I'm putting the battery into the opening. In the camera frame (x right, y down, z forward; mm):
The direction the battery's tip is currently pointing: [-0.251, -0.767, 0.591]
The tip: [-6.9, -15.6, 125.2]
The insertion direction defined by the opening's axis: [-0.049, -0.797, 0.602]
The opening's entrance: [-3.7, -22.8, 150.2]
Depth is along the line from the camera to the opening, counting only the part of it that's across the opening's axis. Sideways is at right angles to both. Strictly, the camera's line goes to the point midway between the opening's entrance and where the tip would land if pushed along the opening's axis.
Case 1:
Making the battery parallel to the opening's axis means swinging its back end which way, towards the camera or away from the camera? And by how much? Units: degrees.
away, 1°

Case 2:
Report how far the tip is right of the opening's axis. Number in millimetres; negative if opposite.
-4.3

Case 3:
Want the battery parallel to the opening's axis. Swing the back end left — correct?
yes

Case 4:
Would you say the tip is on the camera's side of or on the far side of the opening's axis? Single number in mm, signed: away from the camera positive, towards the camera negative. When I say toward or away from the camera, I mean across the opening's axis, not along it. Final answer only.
-15.6
